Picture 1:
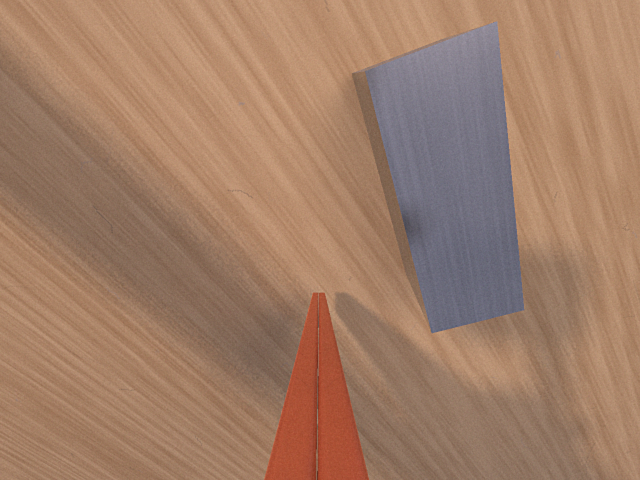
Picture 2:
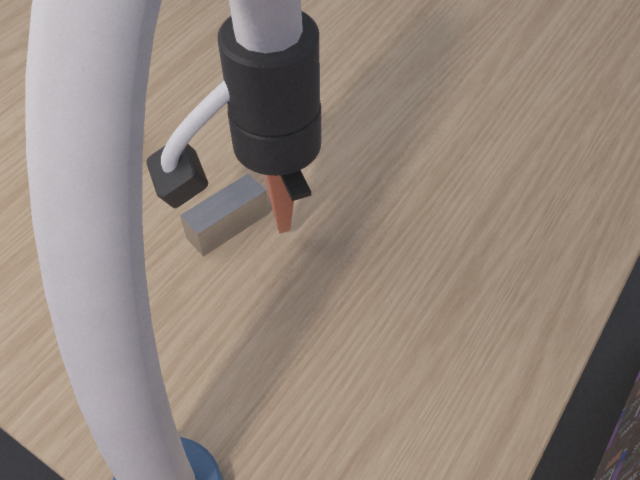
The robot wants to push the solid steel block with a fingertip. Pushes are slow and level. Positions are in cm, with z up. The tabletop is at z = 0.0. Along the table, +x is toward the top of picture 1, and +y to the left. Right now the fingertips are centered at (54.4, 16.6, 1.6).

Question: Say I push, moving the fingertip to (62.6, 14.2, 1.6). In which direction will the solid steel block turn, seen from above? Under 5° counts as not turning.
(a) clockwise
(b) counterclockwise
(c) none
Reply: a

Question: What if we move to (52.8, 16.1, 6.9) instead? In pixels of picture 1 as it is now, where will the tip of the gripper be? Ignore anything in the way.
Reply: (335, 460)
